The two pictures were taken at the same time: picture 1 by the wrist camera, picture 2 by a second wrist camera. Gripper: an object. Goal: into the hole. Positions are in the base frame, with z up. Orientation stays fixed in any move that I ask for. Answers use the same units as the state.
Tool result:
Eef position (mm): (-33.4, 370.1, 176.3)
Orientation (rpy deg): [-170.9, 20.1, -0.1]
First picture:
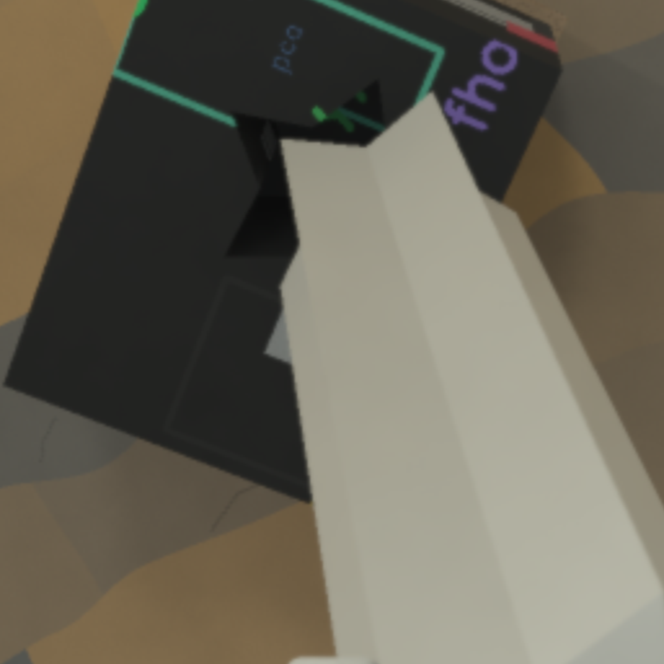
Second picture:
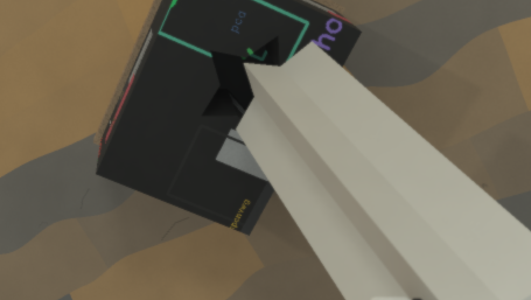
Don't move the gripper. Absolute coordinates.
(-33.4, 370.1, 176.3)

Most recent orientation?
[-170.9, 20.1, -0.1]
